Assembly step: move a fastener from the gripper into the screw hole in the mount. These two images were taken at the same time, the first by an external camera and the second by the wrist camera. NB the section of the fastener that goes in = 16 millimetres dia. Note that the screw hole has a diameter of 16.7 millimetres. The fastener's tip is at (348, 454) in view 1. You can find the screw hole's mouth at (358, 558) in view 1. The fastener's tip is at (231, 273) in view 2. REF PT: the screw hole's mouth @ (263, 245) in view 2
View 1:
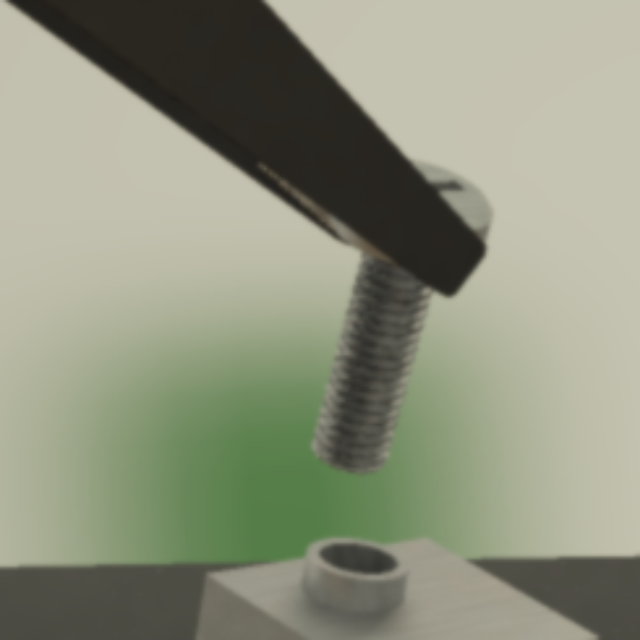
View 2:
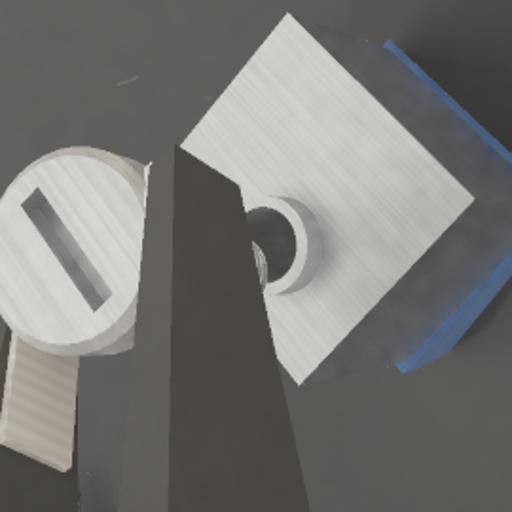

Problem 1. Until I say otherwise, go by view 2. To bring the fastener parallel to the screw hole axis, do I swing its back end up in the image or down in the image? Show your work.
Tip at (231, 273)
50 mm back along its center line: (103, 253)
If it were straight, that would be at (62, 279)
The difference has a component of 25.4 px up in the image
At about 6.51 px/mm, that's 25.4 / 6.51 = 3.9 mm
Its back end leans asin(3.9 / 50) = 4° that way, so its tip points down in the image
Final answer: Down

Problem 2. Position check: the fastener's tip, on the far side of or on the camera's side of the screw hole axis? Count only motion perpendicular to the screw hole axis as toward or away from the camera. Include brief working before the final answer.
View 2: tip at (231, 273), screw hole at (263, 245)
View 1: tip at (348, 454), screw hole at (358, 558)
Let g be the gap along the axis, d the offset away from view 2's camera, and s the offset downward in view 2
s ≈ 5.7 mm
In view 2 it looks 6.2 mm out along the axis: 0.51 g + 0.86 d - 0.02 s = 6.2
In view 1 it looks 20.6 mm out along the axis: 0.93 g + 0.37 d = 20.6
Solving: g = 25.2 mm, d = -7.6 mm
Final answer: Camera's side

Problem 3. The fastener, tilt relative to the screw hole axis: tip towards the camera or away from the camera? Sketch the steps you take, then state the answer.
Tip at (231, 273)
50 mm back along its center line: (103, 253)
If it were straight, that would be at (62, 279)
The difference has a component of 38.5 px towards the camera
At about 4.91 px/mm, that's 38.5 / 4.91 = 7.8 mm
Its back end leans asin(7.8 / 50) = 9° that way, so its tip points away from the camera
Final answer: Away
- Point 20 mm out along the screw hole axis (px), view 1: (374, 470)
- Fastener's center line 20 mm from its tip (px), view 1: (371, 370)
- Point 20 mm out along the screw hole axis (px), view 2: (213, 244)
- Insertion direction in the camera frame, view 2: [0.58, 0.13, 0.80]
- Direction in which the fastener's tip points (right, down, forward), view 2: [0.45, 0.22, 0.87]
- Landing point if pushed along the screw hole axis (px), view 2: (294, 271)
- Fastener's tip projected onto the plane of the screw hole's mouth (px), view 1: (329, 567)

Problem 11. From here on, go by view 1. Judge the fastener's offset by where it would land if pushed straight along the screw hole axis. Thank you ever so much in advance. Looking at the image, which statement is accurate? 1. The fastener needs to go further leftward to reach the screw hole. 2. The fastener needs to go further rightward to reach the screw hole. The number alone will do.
2
